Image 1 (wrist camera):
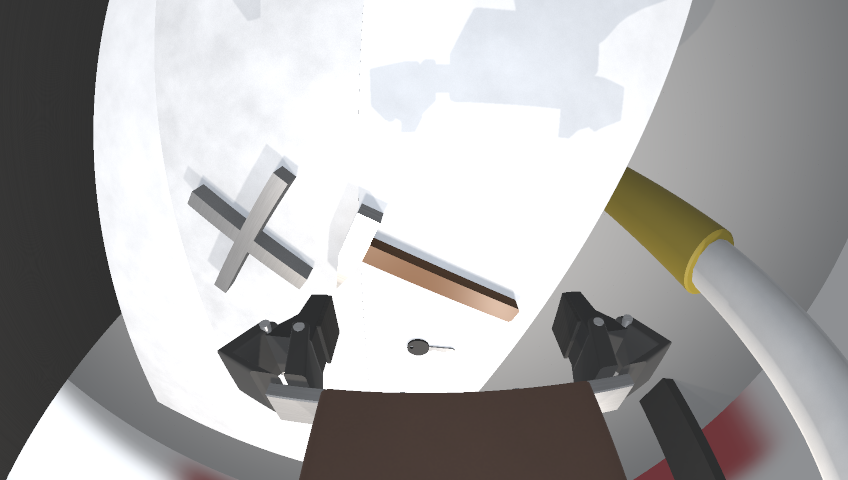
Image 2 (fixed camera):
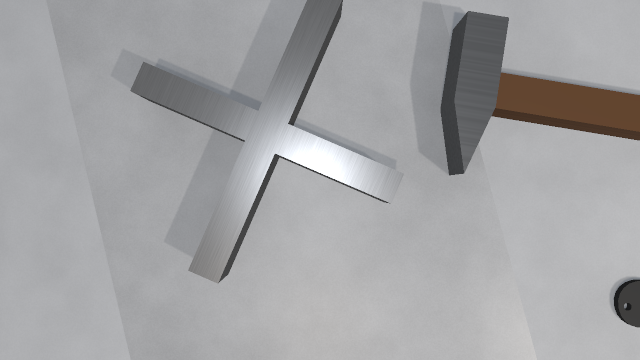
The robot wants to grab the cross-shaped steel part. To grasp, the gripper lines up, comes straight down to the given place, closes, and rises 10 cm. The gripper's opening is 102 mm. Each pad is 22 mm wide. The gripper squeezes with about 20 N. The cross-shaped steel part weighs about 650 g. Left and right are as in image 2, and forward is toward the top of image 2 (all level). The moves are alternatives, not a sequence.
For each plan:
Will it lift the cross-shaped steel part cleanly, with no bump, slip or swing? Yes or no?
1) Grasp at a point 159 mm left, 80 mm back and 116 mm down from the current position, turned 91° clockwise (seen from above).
No
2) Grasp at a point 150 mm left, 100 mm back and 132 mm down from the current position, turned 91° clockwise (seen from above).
Yes
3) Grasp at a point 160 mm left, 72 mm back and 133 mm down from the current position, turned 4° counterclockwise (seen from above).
Yes
